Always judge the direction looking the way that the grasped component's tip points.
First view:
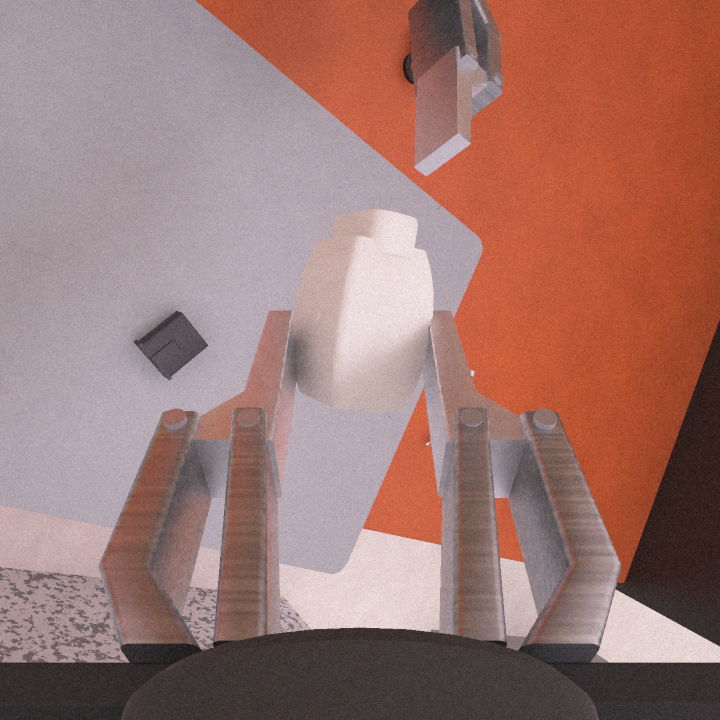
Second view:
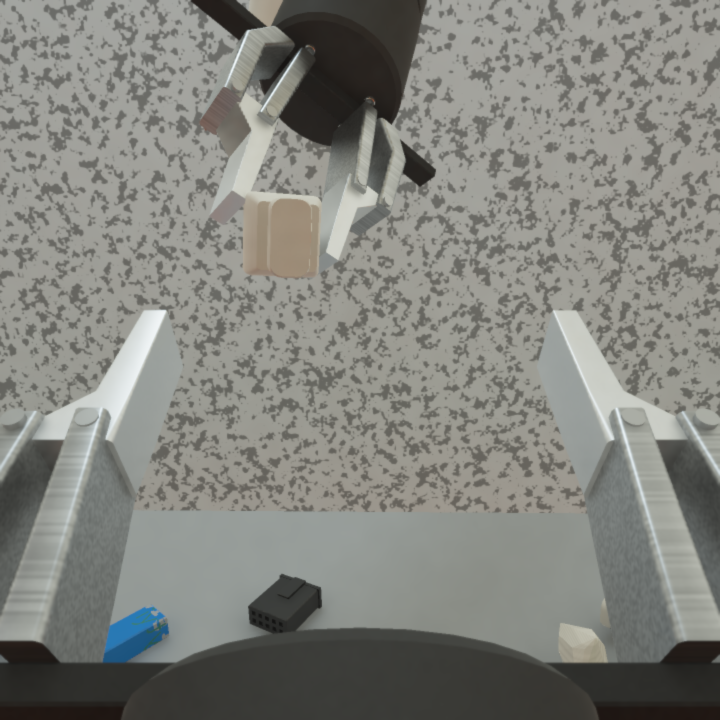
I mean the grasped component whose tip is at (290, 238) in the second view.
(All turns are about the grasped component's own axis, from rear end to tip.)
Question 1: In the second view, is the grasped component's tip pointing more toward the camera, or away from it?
Toward
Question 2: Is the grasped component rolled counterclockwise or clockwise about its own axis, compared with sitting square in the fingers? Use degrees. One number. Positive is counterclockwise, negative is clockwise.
-29
